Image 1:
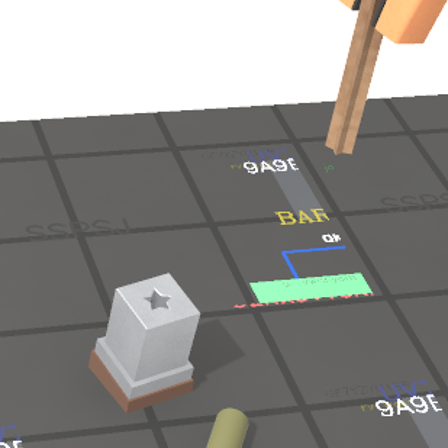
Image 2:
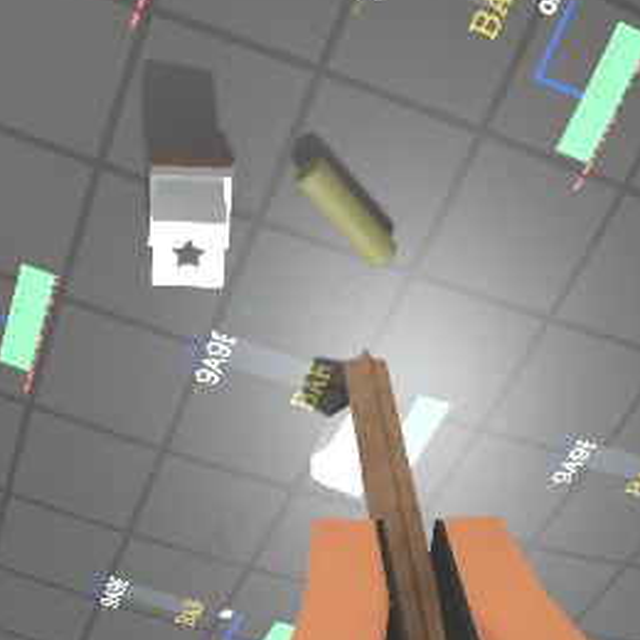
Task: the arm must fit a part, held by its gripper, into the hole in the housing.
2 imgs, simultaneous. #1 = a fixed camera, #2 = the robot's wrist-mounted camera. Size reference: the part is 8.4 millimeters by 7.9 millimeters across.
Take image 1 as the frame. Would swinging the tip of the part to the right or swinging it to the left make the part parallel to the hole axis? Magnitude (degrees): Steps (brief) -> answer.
Tip at [339, 148]
50 mm back along its center line: [376, 6]
If it were straight, that would be at [385, 8]
The difference has a component of 9.3 px to the left
At about 3.63 px/mm, that's 9.3 / 3.63 = 2.6 mm
Its rear end leans asin(2.6 / 50) = 3° that way, so its tip points to the right
Answer: 3° left

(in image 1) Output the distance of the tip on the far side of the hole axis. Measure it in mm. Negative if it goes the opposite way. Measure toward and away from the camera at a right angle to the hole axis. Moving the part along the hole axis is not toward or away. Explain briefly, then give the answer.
Image 1: tip at [339, 148], hole at [158, 300]
Image 2: tip at [363, 365], hole at [188, 255]
Let g be the gap along the axis, d the offset away from image 1's camera, and s the offset to the right in image 1
s ≈ 42.5 mm
In image 1 it looks 57.1 mm out along the axis: 0.72 g + 0.69 d - 0.04 s = 57.1
In image 2 it looks 20.9 mm out along the axis: 0.5 g - 0.6 d - 0.62 s = 20.9
Solving: g = 87.4 mm, d = -5.9 mm
Answer: -5.9

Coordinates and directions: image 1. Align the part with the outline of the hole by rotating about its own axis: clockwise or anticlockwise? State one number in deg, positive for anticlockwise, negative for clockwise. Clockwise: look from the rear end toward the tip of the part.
-2

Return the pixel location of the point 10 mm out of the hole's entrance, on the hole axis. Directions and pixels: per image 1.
[163, 279]

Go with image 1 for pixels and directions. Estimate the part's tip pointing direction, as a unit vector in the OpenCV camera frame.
[-0.09, 0.69, 0.72]

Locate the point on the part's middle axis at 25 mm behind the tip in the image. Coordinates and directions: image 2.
[381, 457]

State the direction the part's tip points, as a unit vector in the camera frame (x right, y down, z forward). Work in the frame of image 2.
[-0.04, -0.43, 0.90]

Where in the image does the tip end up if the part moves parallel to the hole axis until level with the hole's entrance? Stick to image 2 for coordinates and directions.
[312, 176]

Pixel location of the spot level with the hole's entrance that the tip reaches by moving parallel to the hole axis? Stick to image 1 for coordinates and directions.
[274, 345]
